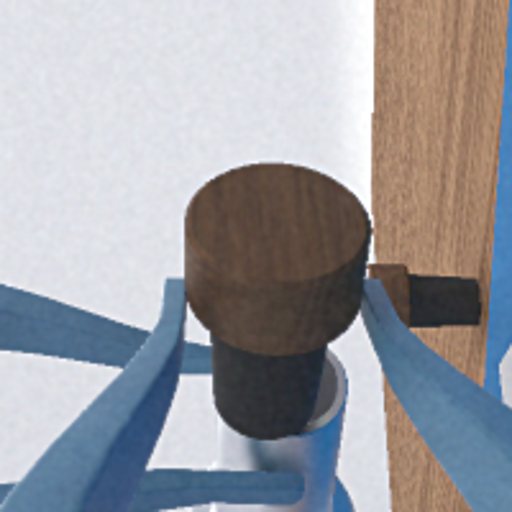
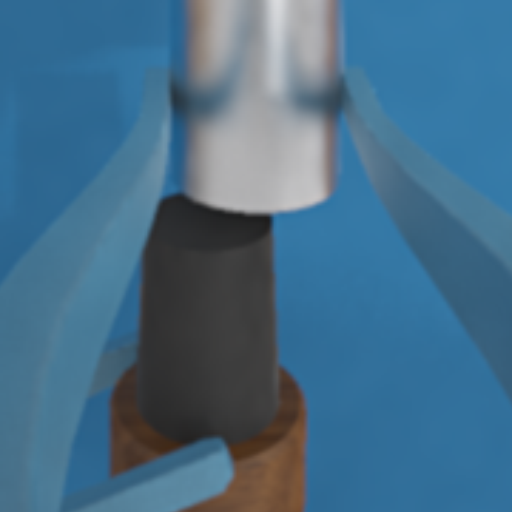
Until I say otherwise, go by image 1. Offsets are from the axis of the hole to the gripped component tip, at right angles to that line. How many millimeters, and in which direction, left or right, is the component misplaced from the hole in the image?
3 mm, left

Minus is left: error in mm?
-3 mm

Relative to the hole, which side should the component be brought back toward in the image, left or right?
Right

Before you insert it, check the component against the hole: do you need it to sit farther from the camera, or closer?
Farther

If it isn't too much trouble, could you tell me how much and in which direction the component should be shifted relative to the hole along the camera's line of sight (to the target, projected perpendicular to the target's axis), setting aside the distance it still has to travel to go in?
8 mm away from the camera

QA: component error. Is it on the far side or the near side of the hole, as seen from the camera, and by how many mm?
Near side, 8 mm
